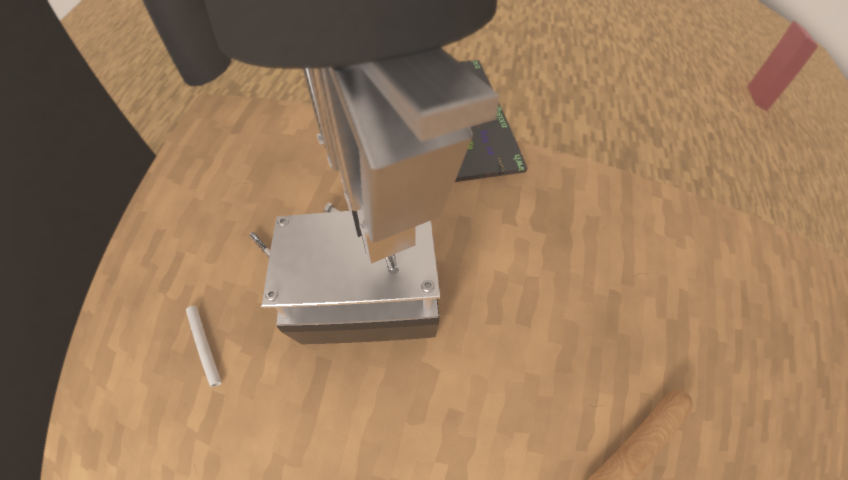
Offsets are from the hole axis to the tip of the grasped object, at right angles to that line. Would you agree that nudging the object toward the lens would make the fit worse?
No
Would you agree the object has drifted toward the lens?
No
